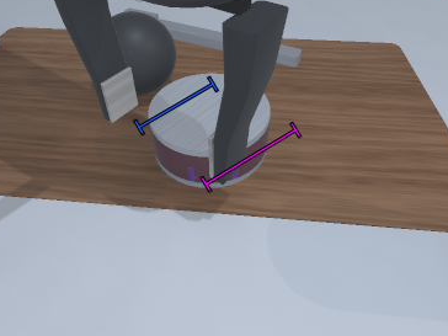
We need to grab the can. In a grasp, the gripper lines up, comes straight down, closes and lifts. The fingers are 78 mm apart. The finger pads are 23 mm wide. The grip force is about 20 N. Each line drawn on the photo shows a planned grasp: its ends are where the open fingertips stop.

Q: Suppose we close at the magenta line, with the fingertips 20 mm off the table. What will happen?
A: It slips out as the fingers close.
